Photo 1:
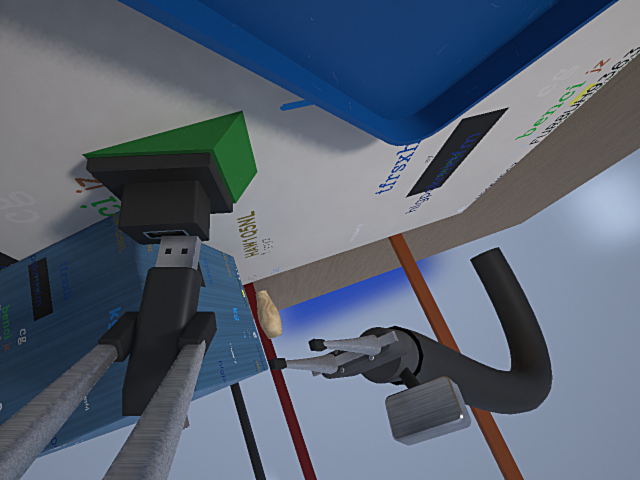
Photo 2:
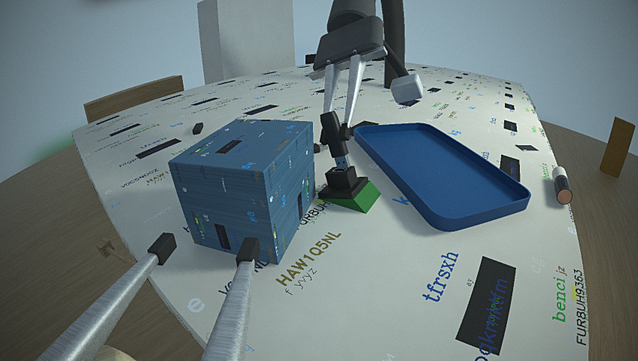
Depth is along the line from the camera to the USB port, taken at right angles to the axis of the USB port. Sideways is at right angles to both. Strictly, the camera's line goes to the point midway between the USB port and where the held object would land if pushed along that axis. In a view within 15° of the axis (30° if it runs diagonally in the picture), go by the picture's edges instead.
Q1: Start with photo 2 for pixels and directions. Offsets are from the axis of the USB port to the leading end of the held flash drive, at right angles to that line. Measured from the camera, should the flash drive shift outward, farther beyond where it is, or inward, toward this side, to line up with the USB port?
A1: Outward

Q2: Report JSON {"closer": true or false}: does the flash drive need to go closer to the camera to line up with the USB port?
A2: {"closer": false}

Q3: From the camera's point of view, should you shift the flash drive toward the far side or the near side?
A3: The far side

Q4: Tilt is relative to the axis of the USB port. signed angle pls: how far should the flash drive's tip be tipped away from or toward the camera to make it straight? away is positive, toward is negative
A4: +6°

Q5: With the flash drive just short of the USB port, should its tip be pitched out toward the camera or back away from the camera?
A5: Back away from the camera

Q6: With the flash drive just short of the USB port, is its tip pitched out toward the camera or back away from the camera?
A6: Out toward the camera

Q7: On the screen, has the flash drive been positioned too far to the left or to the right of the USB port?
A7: It has been positioned too far to the right.

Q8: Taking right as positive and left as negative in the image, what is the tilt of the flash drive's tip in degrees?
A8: 2°

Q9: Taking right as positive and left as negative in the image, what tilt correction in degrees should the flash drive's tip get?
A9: -2°
